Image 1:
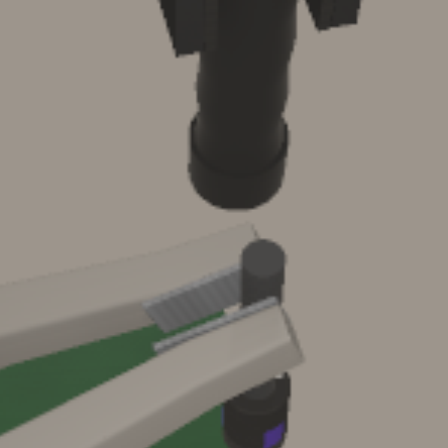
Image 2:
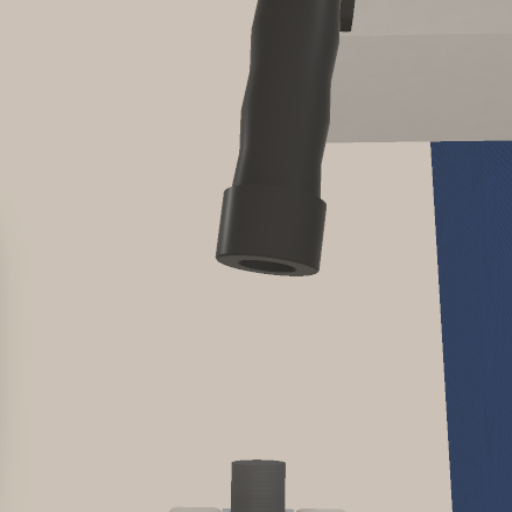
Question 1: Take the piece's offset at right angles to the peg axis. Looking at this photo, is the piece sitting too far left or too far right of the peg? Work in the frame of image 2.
It's sitting too far right.

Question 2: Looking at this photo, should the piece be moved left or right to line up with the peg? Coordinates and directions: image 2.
It should be moved left.

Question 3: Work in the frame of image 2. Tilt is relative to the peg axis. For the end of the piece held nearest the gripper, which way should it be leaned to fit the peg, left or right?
left

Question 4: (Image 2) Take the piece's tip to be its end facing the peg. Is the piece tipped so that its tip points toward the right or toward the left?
Its tip points toward the left.

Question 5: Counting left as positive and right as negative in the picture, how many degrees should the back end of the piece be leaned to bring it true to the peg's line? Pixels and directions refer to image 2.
6°

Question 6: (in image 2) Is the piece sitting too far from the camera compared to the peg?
No
